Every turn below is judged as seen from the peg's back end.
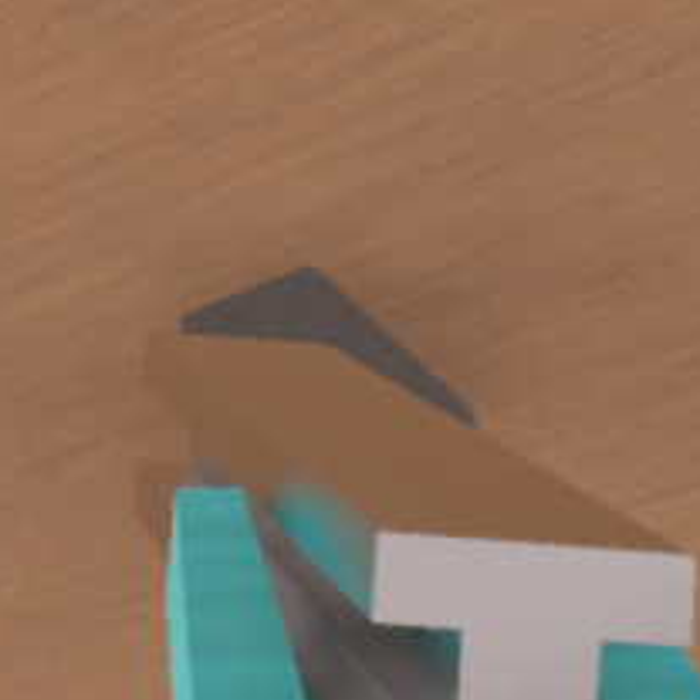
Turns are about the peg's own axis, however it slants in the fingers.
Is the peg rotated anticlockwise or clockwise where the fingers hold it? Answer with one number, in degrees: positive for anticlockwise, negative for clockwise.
-6
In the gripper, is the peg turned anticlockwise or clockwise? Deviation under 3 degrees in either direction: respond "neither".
Clockwise
